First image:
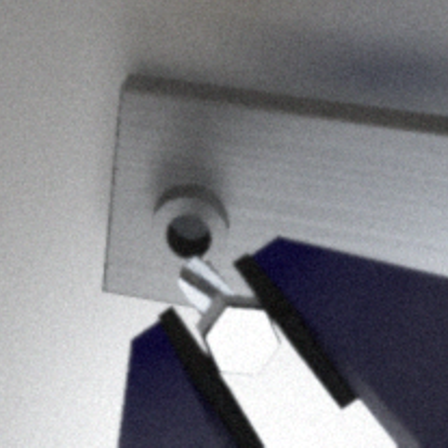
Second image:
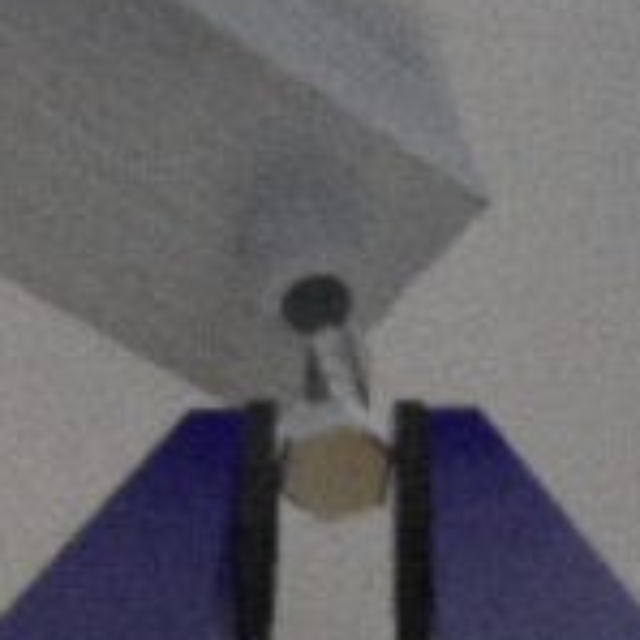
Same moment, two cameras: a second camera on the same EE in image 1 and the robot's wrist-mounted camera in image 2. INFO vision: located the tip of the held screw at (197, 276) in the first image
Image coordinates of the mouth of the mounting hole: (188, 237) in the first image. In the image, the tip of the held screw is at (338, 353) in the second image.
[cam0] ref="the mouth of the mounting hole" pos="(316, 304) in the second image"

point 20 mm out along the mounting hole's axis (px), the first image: (183, 277)
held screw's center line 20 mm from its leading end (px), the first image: (242, 340)
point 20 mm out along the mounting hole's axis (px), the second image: (356, 460)
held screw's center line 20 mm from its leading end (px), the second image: (334, 472)
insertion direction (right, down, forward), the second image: [-0.17, -0.52, 0.84]
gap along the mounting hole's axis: 10 mm
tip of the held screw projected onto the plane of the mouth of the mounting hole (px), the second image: (318, 277)
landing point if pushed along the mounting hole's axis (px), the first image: (199, 255)

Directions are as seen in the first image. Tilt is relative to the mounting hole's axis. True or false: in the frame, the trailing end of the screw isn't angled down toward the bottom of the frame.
False

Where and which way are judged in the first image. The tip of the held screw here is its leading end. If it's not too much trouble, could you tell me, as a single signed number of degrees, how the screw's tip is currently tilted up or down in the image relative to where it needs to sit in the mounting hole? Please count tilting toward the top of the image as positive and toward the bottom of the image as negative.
+4.6°

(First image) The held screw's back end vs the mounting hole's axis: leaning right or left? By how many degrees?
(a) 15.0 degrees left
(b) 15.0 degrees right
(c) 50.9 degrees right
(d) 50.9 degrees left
b

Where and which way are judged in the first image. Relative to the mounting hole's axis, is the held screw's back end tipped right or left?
right

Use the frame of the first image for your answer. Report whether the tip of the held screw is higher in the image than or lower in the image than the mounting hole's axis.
lower

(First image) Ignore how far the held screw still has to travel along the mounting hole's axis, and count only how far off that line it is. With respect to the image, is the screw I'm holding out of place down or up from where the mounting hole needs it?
down

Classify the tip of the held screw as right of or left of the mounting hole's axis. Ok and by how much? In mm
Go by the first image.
right, 1 mm

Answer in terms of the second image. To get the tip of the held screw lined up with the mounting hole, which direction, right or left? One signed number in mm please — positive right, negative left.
-1

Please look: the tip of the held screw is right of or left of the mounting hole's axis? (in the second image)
right

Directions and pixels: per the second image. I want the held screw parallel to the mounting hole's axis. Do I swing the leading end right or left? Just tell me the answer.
left

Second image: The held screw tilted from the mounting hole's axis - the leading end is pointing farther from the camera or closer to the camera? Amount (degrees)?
farther, 14.2 degrees

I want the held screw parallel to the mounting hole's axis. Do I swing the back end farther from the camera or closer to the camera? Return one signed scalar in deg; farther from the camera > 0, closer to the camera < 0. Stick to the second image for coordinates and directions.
14.2

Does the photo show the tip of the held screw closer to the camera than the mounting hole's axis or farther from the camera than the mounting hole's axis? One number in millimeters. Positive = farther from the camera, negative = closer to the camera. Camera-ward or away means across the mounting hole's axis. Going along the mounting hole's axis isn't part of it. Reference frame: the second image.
-3
